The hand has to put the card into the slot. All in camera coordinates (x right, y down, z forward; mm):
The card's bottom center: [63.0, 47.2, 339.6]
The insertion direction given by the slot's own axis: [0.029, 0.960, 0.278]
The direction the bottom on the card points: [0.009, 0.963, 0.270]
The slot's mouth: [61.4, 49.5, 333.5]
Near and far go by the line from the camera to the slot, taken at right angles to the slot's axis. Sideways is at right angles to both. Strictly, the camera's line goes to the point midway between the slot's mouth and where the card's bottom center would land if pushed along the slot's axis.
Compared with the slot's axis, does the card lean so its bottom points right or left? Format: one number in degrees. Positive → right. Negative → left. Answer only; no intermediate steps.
-1.1

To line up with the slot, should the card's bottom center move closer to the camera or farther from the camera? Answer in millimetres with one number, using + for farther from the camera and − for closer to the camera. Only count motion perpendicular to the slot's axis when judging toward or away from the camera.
-6.7

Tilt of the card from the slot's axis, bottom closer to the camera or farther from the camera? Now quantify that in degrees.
0.7 degrees closer

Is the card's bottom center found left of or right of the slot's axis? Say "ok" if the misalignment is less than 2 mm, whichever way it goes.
ok
